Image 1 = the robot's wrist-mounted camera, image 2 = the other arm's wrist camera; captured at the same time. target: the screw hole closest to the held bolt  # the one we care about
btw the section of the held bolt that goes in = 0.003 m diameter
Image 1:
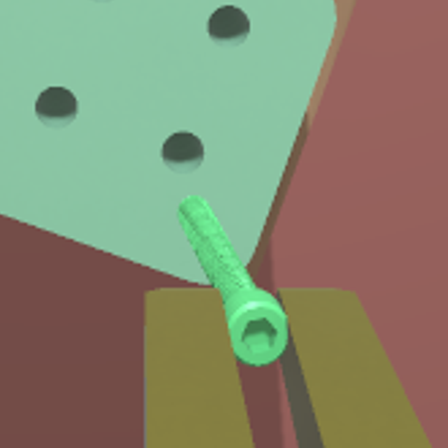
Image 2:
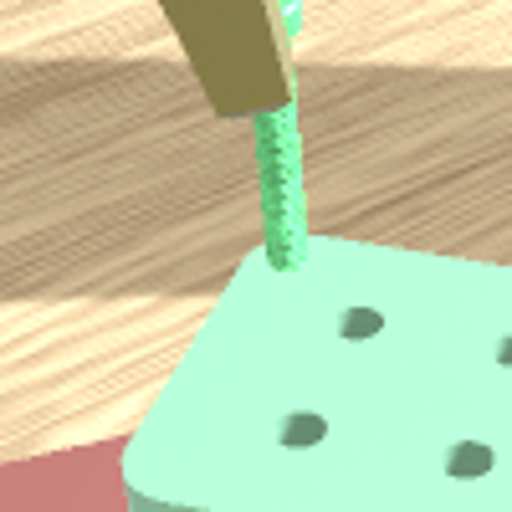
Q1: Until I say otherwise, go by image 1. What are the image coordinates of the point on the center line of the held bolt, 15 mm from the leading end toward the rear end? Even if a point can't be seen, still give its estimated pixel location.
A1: [232, 285]
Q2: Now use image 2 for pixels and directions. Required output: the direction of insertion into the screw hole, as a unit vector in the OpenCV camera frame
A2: [-0.04, 0.77, 0.64]
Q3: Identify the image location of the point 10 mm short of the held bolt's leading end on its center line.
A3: [278, 152]
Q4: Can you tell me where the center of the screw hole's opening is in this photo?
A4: [299, 429]
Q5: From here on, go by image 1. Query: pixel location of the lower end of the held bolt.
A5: [193, 211]
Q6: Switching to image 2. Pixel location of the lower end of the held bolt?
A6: [288, 259]
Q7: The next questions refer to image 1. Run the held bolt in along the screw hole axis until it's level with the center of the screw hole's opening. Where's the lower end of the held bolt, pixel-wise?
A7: [176, 148]
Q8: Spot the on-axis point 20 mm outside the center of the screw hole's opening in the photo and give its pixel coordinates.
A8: [206, 236]
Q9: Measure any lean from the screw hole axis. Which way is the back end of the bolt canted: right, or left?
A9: It's canted right.
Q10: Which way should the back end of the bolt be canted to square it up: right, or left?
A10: It should be canted left.
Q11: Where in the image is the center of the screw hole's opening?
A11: [183, 152]
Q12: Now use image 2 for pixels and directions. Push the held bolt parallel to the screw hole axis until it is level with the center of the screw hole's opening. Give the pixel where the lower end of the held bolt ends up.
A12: [305, 423]
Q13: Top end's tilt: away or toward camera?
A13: toward
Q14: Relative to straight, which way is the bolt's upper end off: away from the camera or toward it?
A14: Its upper end is off toward the camera.
